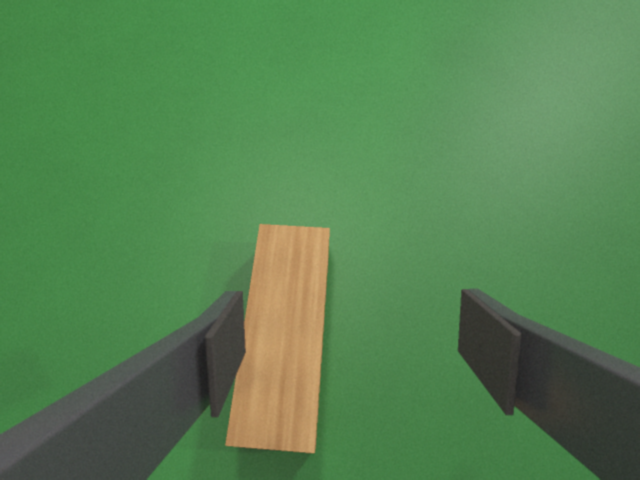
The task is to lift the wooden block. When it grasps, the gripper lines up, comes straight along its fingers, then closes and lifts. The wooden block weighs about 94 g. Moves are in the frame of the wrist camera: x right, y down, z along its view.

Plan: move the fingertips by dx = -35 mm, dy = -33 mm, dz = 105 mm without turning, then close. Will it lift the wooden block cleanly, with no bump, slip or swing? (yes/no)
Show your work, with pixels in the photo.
Open fingertips: (222, 235) and (343, 234)
Their height above the table: 21 mm
Way in: clear.
The fingers overlap it by 17 mm from their tips.
Width at the pads: 44 mm
Once gripped, the pads press on it head-on.
Weight: about 94 g
Center of mass: (286, 329)
The pads can hold that.
Answer: yes

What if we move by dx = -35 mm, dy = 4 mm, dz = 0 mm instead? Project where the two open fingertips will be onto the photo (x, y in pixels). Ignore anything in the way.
(150, 333) and (363, 331)

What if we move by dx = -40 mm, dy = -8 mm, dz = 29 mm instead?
(168, 288) and (344, 287)

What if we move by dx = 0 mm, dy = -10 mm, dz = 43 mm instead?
(262, 281) and (425, 280)

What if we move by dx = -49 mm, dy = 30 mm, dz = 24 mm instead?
(143, 378) and (324, 377)
